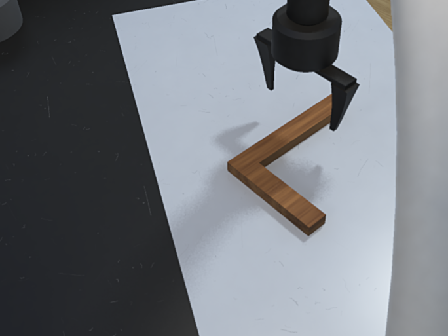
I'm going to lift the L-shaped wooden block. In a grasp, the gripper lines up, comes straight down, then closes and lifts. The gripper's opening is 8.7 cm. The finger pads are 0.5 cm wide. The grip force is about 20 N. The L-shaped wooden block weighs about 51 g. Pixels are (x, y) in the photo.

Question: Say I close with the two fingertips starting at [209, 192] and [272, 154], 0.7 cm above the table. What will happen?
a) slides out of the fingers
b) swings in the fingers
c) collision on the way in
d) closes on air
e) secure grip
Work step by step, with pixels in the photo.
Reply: Way in: a finger hits the L-shaped wooden block at [271, 148].
Answer: c
